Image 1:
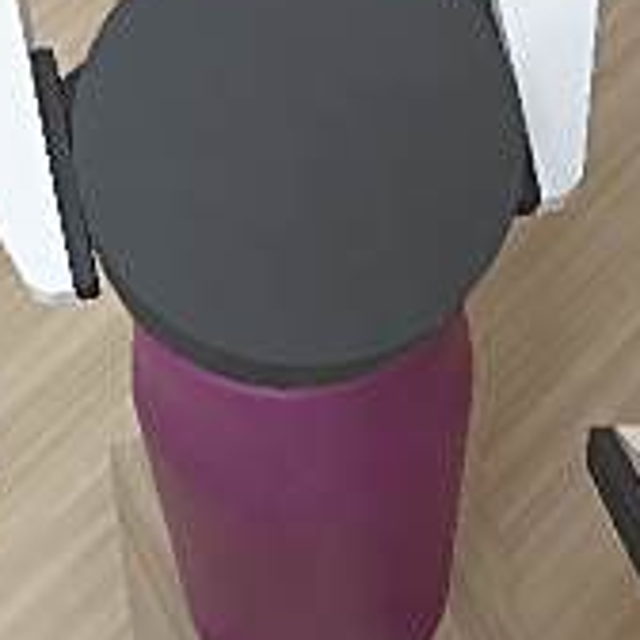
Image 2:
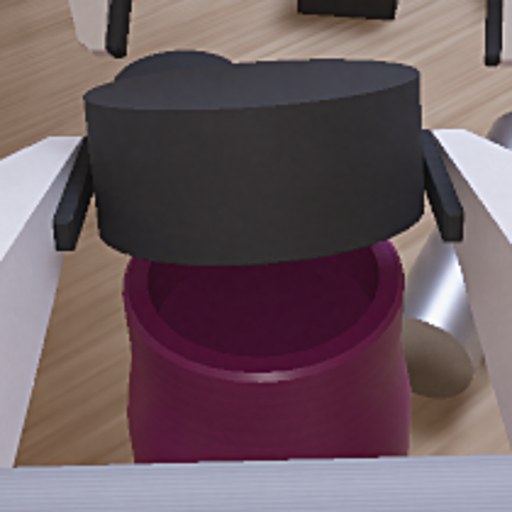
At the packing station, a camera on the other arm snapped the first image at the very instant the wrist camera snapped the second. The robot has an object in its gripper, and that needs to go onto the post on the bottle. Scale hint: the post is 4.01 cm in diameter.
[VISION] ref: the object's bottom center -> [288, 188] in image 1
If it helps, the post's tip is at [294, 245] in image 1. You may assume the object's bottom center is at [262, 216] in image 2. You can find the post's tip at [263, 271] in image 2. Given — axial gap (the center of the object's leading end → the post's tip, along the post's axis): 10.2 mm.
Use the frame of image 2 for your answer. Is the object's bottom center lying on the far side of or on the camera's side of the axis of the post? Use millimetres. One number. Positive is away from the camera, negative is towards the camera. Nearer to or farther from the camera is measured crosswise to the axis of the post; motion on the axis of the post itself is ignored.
-0.1
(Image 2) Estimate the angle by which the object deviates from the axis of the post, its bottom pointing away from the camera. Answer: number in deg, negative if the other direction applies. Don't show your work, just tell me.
-24
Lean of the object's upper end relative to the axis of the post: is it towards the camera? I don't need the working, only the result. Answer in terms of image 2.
no
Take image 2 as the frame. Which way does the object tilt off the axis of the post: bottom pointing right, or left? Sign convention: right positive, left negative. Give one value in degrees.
+2
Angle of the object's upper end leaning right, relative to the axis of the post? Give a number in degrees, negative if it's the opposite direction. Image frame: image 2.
-2
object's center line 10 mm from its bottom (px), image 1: [295, 164]
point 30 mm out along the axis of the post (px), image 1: [281, 62]
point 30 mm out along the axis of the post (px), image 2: [254, 92]
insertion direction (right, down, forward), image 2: [0.02, 0.79, 0.62]
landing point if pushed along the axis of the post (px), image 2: [264, 272]
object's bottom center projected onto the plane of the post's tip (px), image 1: [292, 244]
